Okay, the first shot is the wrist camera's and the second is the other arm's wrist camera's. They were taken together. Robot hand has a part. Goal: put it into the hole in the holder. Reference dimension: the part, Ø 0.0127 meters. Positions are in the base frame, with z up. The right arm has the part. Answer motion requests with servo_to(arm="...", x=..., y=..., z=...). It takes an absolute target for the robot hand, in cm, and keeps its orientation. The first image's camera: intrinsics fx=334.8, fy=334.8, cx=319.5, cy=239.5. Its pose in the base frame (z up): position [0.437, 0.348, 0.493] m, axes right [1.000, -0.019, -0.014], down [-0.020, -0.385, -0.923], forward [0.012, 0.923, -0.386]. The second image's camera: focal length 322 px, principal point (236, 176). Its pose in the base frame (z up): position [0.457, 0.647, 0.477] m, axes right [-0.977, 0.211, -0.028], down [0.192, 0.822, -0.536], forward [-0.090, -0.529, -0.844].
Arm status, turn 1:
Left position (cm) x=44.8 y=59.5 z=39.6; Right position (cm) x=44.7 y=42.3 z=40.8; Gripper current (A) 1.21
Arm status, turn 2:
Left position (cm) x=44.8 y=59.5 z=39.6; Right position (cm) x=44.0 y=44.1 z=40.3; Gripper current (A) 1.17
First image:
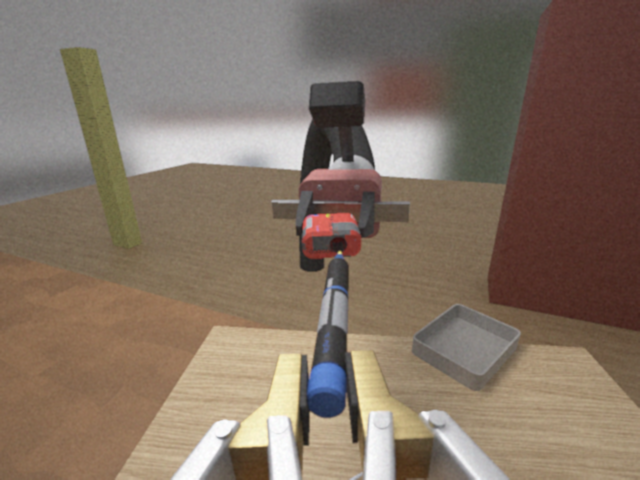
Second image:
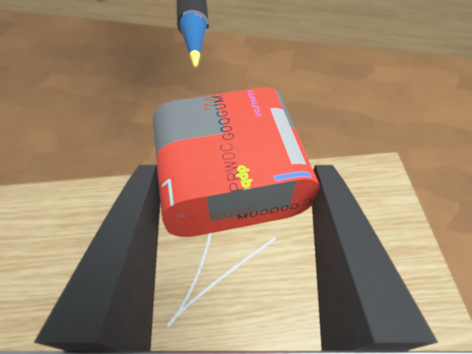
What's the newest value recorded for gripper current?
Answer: 1.17 A
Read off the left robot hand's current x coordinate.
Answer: 44.8
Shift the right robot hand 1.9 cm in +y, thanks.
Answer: servo_to(arm="right", x=44.0, y=46.0, z=40.3)
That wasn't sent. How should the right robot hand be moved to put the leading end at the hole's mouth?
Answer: servo_to(arm="right", x=44.0, y=46.2, z=39.9)
